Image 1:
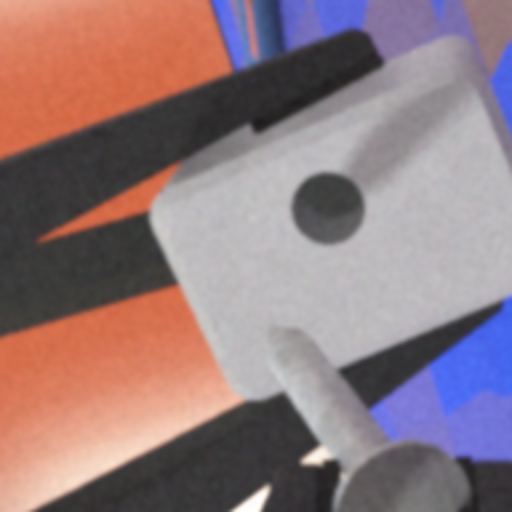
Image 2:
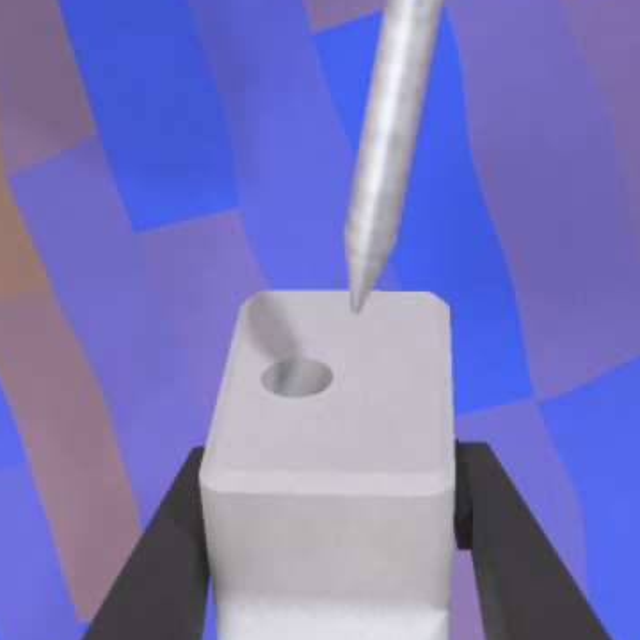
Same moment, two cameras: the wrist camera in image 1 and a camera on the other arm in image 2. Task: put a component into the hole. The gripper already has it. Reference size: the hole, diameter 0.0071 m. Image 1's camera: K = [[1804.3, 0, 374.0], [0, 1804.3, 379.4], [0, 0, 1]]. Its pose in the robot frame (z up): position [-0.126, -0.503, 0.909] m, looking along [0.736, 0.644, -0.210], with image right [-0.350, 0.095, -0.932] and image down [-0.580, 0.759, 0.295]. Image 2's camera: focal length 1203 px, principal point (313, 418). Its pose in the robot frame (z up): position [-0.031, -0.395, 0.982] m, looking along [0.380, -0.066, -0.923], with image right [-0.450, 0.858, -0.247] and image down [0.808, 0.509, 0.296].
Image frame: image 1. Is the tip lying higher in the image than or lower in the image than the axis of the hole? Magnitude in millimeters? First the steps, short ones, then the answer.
Tip at (273, 328), hole at (328, 208)
Gap along the axis ≈ 11.7 mm
Pushed straight in, it lands at (281, 298)
Its miss has a component of 89.8 px down in the image
Scale that way ≈ 10.25 px/mm
Offset = 89.8 / 10.25 = 8.8 mm
=> Lower, 8.8 mm

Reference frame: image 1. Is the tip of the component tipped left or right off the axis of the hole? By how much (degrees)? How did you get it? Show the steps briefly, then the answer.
Tip at (273, 328)
30 mm back along its center line: (363, 452)
If it were straight, that would be at (246, 430)
The difference has a component of 115.9 px right
At about 13.4 px/mm, that's 115.9 / 13.4 = 8.6 mm
Its tail end leans asin(8.6 / 30) = 17° that way, so its tip points left
=> Left, 17°

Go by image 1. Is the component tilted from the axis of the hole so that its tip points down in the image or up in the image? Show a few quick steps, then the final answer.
Tip at (273, 328)
30 mm back along its center line: (363, 452)
If it were straight, that would be at (246, 430)
The difference has a component of 27.5 px down in the image
At about 12.75 px/mm, that's 27.5 / 12.75 = 2.2 mm
Its tail end leans asin(2.2 / 30) = 4° that way, so its tip points up in the image
=> Up
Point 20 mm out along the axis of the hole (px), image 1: (319, 253)
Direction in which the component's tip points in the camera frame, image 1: [-0.28, -0.34, 0.90]
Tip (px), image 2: (355, 313)
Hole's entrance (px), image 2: (297, 377)
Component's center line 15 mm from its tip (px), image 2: (388, 139)
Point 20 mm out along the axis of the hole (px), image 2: (287, 186)
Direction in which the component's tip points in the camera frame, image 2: [-0.16, 0.91, 0.37]
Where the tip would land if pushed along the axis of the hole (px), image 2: (357, 423)

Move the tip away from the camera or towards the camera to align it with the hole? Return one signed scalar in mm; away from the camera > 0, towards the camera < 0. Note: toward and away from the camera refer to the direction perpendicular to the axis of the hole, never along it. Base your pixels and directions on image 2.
8.2
